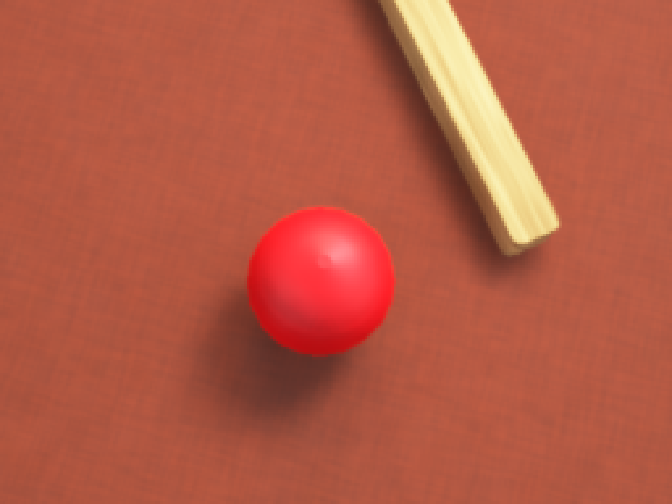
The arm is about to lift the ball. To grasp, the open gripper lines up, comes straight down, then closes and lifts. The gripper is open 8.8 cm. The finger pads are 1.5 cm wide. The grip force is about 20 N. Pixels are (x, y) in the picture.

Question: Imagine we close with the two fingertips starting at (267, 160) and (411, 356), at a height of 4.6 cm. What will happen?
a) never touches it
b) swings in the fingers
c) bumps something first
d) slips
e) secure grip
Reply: d
